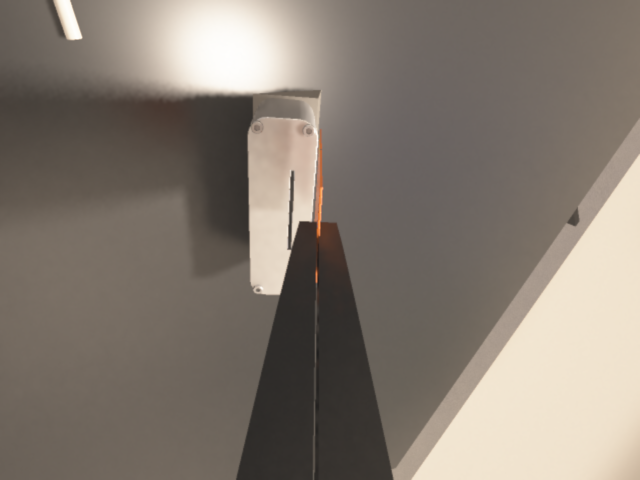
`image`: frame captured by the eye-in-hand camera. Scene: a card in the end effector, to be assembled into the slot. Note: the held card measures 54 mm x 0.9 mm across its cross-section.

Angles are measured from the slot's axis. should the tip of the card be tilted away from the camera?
no
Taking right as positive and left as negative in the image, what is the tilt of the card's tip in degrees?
3°
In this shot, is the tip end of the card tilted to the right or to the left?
It's tilted to the right.
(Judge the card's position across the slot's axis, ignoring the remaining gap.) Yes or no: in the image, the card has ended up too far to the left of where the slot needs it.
No
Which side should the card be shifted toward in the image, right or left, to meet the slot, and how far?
Left, 17.0 mm
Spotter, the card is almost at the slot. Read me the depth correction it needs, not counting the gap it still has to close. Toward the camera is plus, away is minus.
-26.8 mm
